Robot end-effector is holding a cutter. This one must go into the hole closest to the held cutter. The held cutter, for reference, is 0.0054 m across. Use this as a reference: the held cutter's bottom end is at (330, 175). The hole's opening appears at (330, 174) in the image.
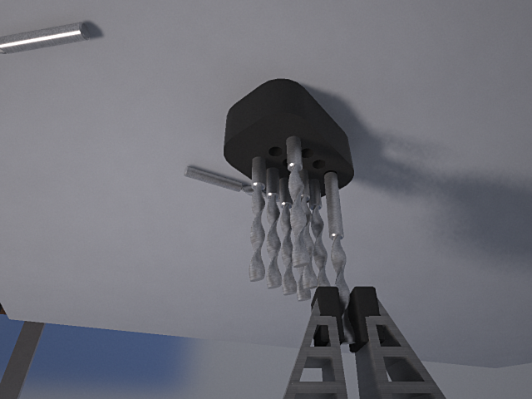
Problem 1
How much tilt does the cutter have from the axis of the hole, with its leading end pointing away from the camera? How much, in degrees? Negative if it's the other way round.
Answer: +1.0
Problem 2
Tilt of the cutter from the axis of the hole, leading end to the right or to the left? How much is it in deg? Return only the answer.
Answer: right, 1.7°
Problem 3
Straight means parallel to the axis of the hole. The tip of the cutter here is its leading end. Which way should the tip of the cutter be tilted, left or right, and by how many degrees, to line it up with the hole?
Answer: Left, 1.7 degrees
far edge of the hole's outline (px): (330, 178)
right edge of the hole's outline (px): (336, 173)
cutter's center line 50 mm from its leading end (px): (341, 289)
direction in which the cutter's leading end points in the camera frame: [0.03, -0.82, 0.58]
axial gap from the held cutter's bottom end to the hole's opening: 1.2 mm
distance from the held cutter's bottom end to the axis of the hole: 1.0 mm
